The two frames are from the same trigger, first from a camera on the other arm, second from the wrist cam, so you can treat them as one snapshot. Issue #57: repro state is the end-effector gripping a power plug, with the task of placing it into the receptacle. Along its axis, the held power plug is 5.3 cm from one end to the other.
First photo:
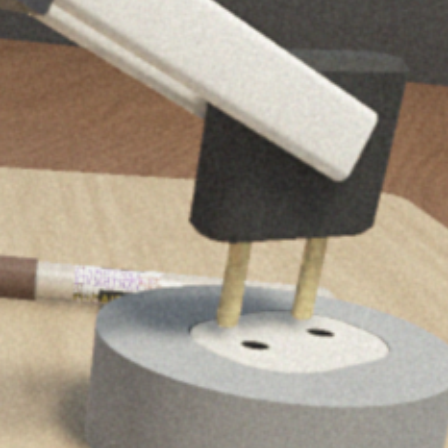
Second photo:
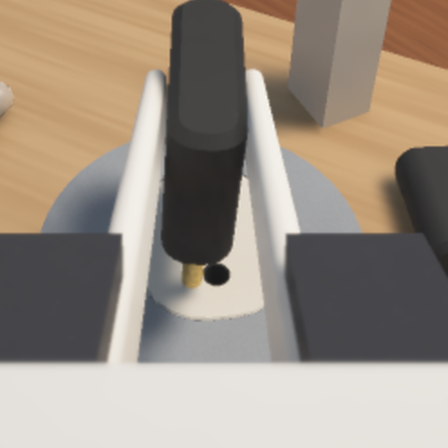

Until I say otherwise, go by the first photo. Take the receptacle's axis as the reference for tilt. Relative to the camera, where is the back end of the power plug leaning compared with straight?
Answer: Toward the camera
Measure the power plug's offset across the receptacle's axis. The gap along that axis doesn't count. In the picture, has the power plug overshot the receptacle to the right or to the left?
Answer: It has overshot to the left.
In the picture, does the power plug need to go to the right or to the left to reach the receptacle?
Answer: It needs to go to the right.
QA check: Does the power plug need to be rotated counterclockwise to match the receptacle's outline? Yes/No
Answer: Yes
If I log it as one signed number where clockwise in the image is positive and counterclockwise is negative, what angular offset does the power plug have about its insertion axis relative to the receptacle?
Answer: 8°
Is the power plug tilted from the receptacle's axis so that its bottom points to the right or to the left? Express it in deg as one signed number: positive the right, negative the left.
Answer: -2
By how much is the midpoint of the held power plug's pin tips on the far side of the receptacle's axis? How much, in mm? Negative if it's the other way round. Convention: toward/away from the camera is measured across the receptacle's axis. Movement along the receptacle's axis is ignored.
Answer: +1
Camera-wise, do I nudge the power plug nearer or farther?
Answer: nearer
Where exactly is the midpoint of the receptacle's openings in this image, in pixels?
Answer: [288, 338]
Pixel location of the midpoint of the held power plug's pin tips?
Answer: [264, 321]
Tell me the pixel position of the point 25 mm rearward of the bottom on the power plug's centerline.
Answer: [287, 201]
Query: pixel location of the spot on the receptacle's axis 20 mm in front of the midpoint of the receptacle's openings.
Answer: [304, 243]
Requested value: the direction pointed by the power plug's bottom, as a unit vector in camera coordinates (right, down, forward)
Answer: [-0.09, 0.90, 0.43]
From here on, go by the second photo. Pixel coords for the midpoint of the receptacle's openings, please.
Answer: [210, 238]
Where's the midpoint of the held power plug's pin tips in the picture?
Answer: [192, 243]
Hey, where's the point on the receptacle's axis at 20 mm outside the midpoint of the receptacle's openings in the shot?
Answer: [212, 178]
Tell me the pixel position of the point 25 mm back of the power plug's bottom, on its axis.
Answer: [199, 165]
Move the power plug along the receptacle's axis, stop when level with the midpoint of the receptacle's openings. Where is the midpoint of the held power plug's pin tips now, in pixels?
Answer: [192, 251]
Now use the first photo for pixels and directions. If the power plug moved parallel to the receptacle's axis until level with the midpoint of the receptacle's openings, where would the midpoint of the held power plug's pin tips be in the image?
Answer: [262, 334]
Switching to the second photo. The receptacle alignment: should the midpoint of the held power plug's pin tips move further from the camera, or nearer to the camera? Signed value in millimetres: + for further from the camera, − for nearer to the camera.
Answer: +4
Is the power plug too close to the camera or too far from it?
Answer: Too close
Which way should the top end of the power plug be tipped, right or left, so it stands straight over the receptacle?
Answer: It should be tipped left.
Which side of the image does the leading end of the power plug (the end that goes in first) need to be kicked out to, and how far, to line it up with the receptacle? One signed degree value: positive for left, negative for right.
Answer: -2°
